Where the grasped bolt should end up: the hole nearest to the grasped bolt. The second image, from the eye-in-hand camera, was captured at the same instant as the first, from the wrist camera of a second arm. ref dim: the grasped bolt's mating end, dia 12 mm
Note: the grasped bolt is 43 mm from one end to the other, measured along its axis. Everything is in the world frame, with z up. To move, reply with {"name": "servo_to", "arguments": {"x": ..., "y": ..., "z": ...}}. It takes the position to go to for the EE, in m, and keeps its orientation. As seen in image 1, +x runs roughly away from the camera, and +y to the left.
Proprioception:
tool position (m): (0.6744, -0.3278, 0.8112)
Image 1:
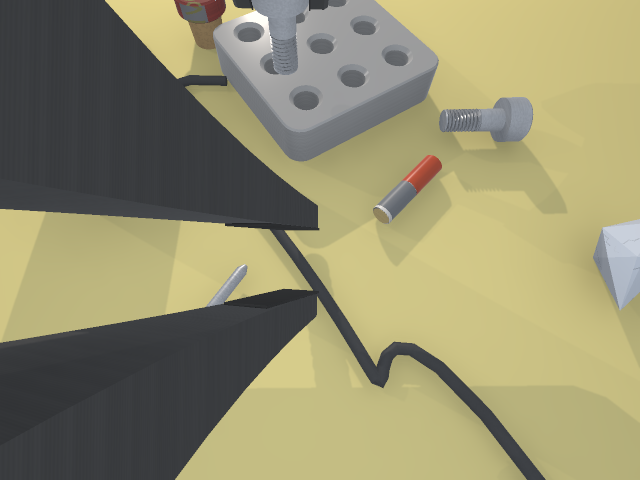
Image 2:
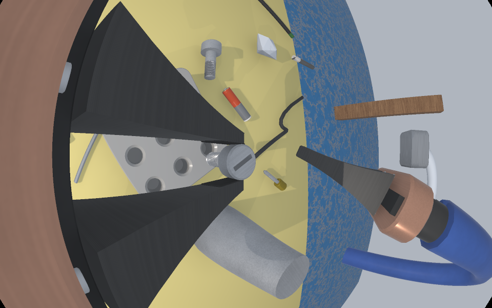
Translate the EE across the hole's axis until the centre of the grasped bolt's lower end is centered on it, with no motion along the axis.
{"name": "servo_to", "arguments": {"x": 0.6715, "y": -0.3376, "z": 0.8112}}
